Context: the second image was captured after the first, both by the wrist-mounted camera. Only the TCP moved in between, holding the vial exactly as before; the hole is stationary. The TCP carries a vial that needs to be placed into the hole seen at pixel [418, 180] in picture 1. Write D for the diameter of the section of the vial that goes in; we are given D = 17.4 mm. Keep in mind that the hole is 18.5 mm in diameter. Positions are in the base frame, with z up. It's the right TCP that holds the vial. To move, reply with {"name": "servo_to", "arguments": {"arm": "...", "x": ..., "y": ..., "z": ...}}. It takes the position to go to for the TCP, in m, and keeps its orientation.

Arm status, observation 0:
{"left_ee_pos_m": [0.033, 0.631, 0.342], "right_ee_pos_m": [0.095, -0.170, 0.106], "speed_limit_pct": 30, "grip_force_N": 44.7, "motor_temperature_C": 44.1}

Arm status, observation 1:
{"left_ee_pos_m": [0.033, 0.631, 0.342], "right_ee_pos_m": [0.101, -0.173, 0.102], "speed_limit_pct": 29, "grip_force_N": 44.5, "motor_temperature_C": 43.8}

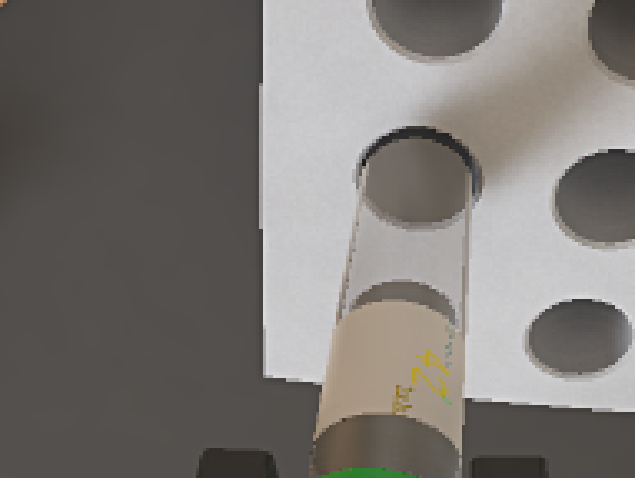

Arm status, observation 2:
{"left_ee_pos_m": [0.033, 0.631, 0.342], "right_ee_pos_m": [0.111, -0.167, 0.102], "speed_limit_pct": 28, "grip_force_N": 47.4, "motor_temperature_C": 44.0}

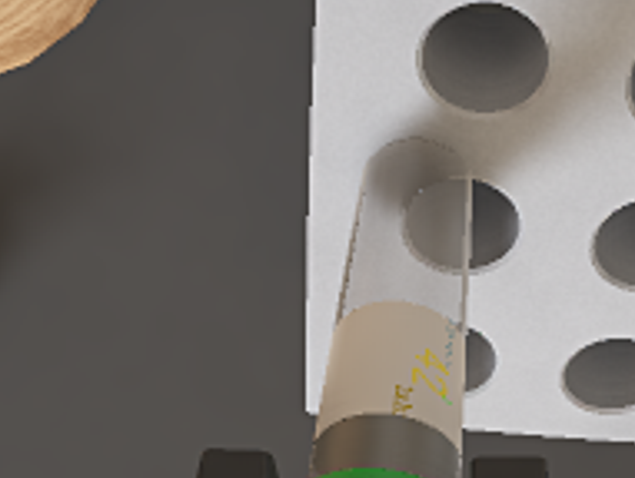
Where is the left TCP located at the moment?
[0.033, 0.631, 0.342]
